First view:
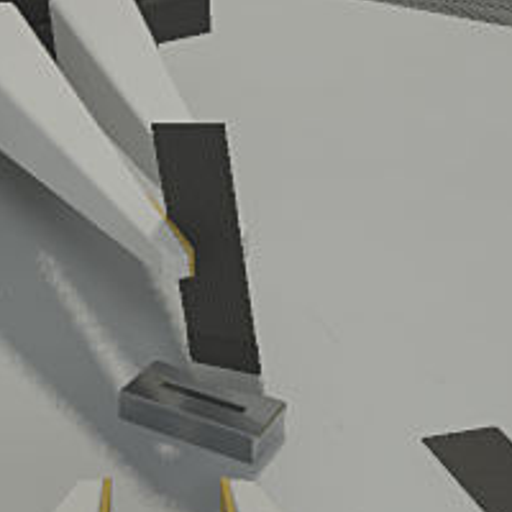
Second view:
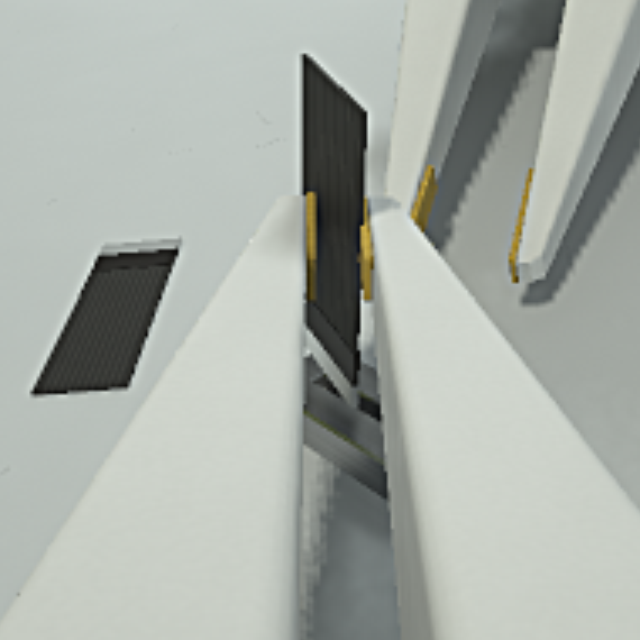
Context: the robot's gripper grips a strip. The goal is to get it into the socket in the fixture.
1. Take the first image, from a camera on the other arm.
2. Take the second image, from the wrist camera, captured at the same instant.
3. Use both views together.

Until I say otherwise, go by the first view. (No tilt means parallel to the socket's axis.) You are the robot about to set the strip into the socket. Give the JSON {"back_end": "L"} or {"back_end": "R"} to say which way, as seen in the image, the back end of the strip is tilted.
{"back_end": "L"}

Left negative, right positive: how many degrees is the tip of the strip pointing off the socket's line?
11.9°

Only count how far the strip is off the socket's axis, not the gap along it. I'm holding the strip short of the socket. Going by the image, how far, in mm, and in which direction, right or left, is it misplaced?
4.6 mm, right

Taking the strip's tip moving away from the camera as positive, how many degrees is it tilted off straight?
-6.4°

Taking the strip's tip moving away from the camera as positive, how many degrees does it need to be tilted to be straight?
6.4°

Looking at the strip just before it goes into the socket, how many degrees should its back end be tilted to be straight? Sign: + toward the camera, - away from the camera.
+6.4°

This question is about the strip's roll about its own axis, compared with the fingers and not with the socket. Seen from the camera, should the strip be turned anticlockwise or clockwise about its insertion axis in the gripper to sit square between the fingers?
Clockwise

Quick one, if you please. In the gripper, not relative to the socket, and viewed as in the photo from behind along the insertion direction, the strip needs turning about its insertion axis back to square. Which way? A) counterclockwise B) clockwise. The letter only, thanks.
B

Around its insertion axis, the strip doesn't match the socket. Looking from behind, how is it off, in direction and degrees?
Clockwise by 12.2°

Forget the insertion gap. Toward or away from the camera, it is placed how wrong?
Too much toward the camera

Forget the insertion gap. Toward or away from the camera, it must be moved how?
Away from the camera

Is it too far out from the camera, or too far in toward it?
Too far in toward the camera, 1.3 mm.
